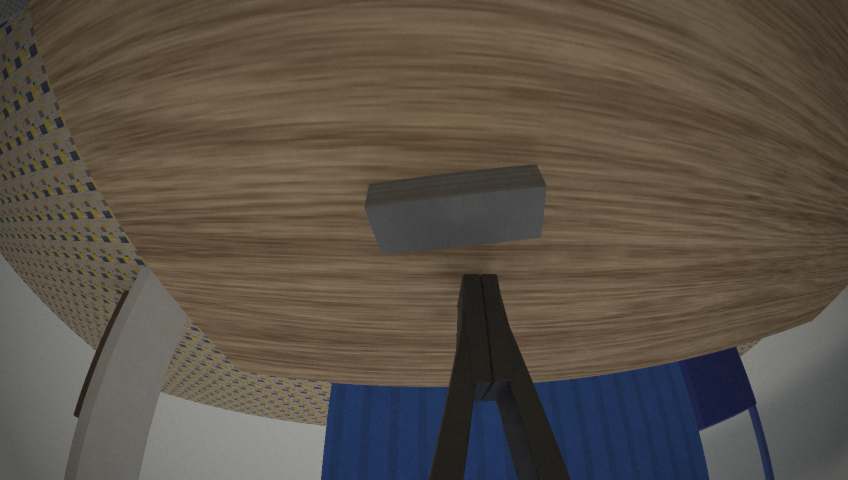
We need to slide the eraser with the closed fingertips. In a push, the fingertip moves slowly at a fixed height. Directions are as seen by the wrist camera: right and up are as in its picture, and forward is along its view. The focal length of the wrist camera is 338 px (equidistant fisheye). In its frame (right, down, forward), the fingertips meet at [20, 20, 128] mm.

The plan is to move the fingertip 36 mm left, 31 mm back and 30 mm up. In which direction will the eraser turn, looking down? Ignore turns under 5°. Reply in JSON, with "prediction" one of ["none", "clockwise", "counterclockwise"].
{"prediction": "clockwise"}

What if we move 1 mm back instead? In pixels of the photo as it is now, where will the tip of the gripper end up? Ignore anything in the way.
[476, 290]

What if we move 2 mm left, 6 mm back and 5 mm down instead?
[473, 305]

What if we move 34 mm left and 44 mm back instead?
[369, 316]
